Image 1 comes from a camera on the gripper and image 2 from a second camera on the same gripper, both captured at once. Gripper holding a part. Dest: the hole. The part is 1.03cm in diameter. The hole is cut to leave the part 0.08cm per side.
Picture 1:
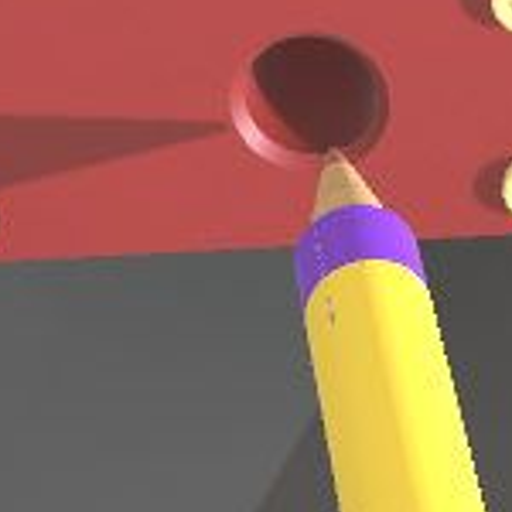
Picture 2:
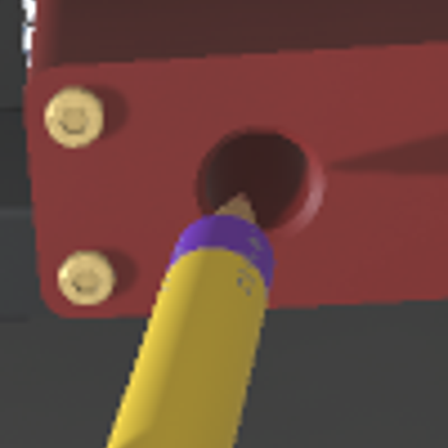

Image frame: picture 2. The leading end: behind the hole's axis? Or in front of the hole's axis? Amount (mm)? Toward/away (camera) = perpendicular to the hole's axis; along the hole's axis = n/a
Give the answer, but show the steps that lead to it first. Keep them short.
Picture 2: leading end at (242, 197), hole at (259, 186)
Picture 1: leading end at (332, 152), hole at (309, 103)
Let g be the gap along the axis, d the offset away from picture 2's camera, and s the offset to the right in picture 2
s ≈ -2.1 mm
In picture 2 it looks 0.8 mm out along the axis: 0.38 g + 0.92 d + 0.01 s = 0.8
In picture 1 it looks 3.8 mm out along the axis: 0.53 g - 0.8 d + 0.28 s = 3.8
Solving: g = 5.9 mm, d = -1.6 mm
Answer: 1.6 mm in front

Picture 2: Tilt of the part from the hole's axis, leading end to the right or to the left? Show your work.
Leading end at (242, 197)
30 mm back along its center line: (206, 323)
If it were straight, that would be at (259, 320)
The difference has a component of 53.2 px to the left
At about 10.54 px/mm, that's 53.2 / 10.54 = 5.0 mm
Its tail end leans asin(5.0 / 30) = 10° that way, so its leading end points to the right
Answer: right
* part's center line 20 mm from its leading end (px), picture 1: (361, 284)
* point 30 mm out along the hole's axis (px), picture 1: (288, 307)
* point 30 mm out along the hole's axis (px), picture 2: (279, 304)
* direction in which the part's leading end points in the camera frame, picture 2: [0.18, -0.57, 0.80]
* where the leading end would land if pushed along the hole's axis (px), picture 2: (239, 176)
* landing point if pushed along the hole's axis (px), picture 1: (336, 115)
